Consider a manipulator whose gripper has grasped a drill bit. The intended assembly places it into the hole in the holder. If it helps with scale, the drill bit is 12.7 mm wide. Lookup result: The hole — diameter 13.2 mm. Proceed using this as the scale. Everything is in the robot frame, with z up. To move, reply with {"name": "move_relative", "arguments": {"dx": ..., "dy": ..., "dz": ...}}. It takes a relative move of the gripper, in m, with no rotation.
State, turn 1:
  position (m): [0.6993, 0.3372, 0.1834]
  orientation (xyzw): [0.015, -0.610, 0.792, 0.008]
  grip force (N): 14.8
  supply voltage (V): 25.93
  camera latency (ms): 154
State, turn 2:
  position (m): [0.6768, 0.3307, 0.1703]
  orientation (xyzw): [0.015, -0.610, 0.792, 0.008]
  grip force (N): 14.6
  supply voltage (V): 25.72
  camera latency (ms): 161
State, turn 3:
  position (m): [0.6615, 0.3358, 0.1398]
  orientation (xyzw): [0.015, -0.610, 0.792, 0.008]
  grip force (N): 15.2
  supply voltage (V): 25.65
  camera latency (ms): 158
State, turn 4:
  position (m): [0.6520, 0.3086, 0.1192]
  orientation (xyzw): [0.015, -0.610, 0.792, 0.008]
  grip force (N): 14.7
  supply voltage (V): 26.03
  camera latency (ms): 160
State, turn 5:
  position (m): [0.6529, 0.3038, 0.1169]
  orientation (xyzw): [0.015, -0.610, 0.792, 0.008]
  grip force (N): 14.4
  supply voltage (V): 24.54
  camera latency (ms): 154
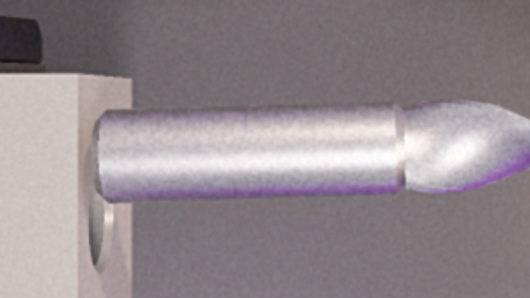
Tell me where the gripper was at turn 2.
[0.6768, 0.3307, 0.1703]
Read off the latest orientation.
[0.015, -0.610, 0.792, 0.008]
